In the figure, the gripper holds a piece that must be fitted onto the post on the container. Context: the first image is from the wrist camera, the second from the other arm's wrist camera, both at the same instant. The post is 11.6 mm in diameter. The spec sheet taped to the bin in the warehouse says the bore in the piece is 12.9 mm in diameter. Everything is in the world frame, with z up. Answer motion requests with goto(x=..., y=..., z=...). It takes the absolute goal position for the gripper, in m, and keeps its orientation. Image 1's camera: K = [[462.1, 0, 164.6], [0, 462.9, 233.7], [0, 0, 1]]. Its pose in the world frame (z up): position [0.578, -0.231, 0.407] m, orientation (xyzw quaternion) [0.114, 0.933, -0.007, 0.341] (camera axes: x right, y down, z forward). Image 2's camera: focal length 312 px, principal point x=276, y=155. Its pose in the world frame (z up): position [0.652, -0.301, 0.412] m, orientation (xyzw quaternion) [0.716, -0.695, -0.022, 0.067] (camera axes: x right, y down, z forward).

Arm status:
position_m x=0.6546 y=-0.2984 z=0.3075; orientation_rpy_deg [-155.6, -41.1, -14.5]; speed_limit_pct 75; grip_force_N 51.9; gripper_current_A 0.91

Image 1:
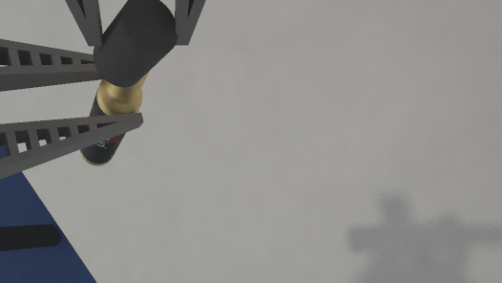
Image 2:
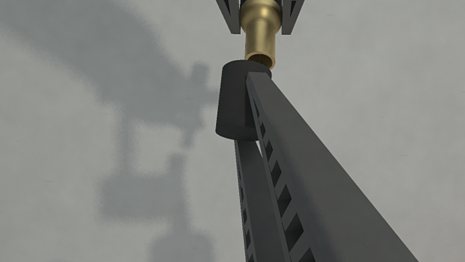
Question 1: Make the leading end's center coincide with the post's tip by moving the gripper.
goto(x=0.6599, y=-0.3026, z=0.2945)

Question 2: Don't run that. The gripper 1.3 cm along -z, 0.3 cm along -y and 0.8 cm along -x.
goto(x=0.6466, y=-0.3014, z=0.2945)
